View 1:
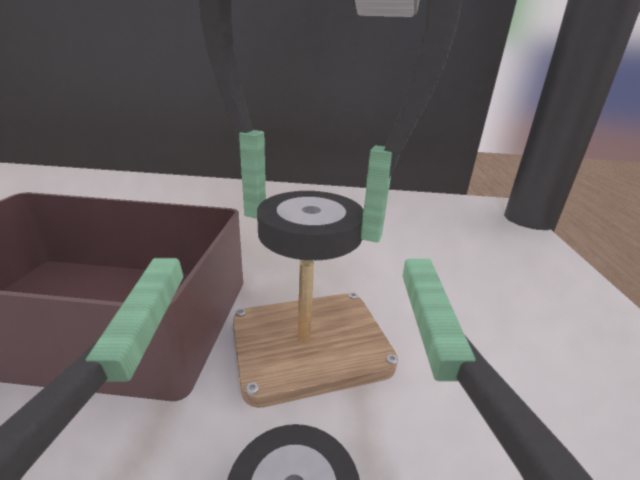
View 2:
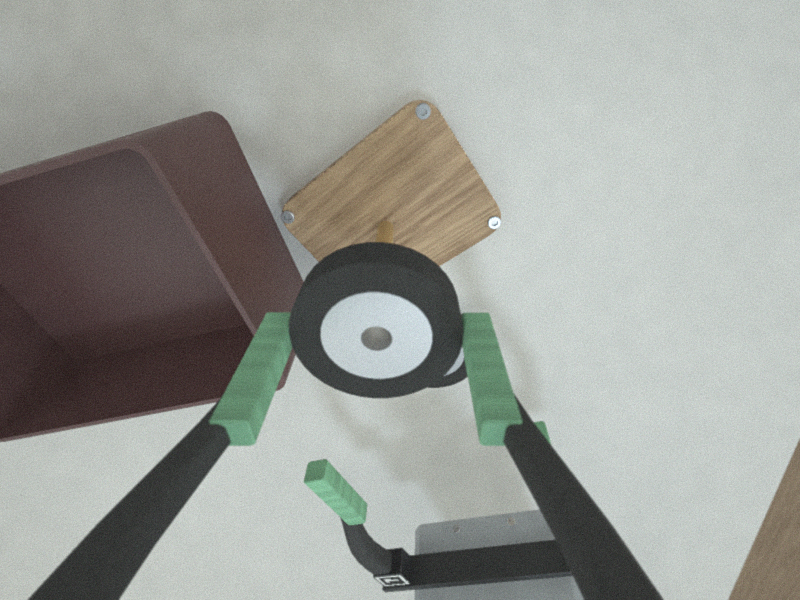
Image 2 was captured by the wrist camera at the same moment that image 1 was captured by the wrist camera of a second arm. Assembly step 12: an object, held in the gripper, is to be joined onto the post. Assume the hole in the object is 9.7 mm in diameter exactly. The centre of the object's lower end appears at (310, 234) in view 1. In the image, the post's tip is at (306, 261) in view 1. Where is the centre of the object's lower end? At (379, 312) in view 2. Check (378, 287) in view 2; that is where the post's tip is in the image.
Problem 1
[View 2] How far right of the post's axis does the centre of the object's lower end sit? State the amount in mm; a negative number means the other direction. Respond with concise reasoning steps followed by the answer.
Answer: Leading end at (379, 312), post at (378, 287)
Gap along the axis ≈ 16.5 mm
Pushed straight on, it lands at (382, 286)
Its miss has a component of 3.6 px right
Scale that way ≈ 2.71 px/mm
Offset = 3.6 / 2.71 = 1.3 mm
Answer: 1.3
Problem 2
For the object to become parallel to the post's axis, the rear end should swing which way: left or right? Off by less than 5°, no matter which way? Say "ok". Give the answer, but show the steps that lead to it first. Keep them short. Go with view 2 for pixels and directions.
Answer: Leading end at (379, 312)
10 mm back along its center line: (377, 331)
If it were straight, that would be at (377, 331)
The difference has a component of 0.0 px right
At about 3.21 px/mm, that's 0.0 / 3.21 = 0.0 mm
Its rear end leans asin(0.0 / 10) = 0° that way
Answer: ok
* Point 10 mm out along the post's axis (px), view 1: (307, 244)
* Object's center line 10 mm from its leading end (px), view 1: (311, 216)
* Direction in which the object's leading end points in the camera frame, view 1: [-0.05, 0.88, 0.48]
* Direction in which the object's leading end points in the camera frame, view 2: [0.00, -0.55, 0.84]
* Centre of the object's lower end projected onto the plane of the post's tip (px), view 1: (309, 261)
